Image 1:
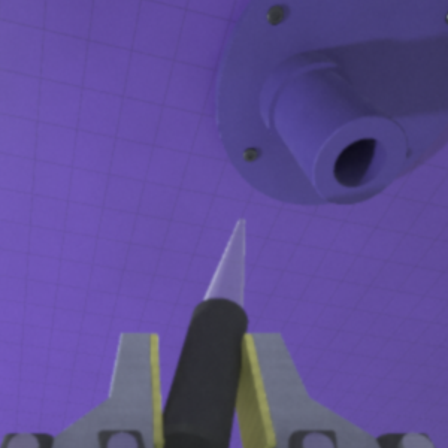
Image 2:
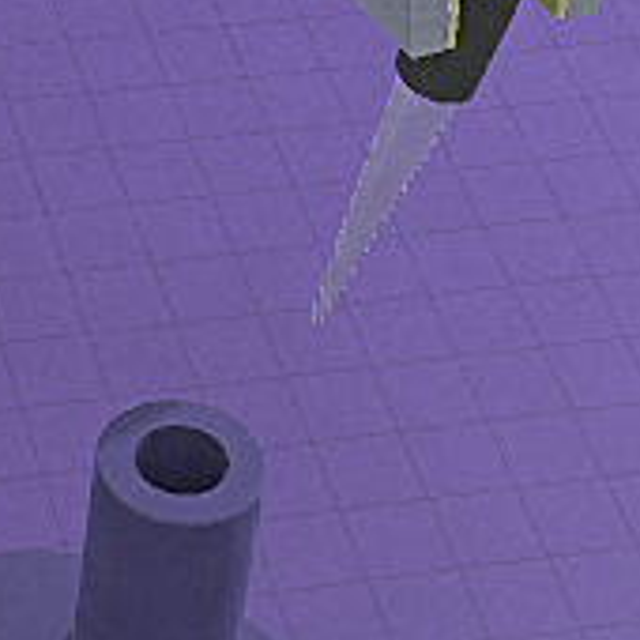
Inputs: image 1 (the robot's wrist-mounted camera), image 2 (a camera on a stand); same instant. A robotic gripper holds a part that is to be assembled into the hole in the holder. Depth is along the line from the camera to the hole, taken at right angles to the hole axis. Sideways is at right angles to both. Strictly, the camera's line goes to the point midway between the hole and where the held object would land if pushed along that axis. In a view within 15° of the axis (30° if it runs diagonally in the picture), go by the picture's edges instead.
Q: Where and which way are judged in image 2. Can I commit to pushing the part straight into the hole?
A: Not yet. Swing the part's rear end 14 degrees to the left and 8 degrees toward the viewer, pivoting on its leading end. Move the part 16.4 mm to the left and 30.1 mm toward the viewer. Then push it straight in.

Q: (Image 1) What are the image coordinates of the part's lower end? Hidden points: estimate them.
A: (241, 221)

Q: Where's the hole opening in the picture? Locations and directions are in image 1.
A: (359, 163)

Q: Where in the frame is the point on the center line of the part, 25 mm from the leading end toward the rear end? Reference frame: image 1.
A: (231, 267)

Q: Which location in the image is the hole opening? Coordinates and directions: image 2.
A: (181, 460)

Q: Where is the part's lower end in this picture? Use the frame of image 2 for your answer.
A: (315, 319)

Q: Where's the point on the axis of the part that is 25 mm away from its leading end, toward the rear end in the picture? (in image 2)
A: (378, 191)

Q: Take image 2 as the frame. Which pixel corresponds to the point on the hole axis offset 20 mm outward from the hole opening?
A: (195, 361)

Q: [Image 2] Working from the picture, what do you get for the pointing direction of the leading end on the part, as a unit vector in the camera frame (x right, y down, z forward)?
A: [-0.32, 0.81, 0.50]

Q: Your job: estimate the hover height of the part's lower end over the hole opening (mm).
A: 3.5

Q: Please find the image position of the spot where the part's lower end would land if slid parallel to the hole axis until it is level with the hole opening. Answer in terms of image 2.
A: (312, 335)

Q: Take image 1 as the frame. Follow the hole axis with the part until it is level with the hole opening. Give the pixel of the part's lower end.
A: (239, 215)
